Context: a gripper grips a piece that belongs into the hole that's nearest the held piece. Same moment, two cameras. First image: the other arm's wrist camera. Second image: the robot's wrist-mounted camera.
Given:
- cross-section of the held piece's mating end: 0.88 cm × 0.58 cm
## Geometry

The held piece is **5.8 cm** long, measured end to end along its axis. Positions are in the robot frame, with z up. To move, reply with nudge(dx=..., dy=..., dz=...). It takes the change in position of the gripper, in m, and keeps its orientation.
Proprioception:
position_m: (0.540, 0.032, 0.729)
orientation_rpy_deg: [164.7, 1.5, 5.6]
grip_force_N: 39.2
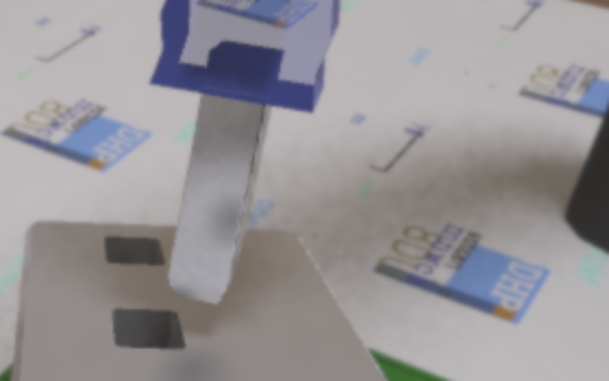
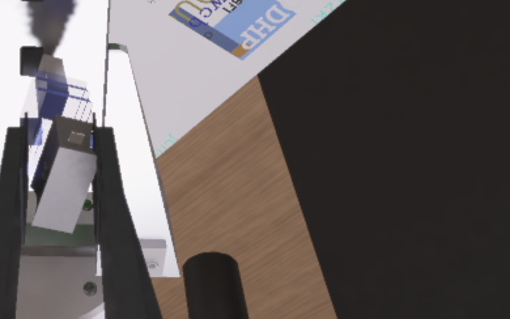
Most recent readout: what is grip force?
39.2 N
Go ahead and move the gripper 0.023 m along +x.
nudge(dx=0.023, dy=0.000, dz=0.000)
